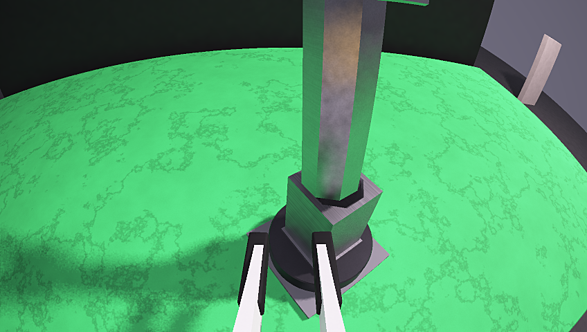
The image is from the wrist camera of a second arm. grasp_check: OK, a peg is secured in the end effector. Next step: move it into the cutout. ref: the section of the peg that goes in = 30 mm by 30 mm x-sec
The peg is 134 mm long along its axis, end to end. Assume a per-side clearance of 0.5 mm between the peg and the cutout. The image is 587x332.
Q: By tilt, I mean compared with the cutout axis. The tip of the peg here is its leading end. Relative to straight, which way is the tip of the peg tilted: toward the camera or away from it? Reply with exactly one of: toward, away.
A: toward
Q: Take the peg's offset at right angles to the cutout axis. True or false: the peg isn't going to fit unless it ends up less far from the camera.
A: False
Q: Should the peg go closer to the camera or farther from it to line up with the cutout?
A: Farther
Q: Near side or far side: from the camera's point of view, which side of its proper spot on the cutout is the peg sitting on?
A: Near side
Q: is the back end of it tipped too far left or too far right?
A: left
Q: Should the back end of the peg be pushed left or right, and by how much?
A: Right, 5°
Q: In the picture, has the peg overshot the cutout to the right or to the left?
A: It has overshot to the left.
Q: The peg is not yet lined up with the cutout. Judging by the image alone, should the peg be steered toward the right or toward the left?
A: Toward the right
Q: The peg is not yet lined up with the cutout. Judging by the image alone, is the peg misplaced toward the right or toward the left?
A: Toward the left
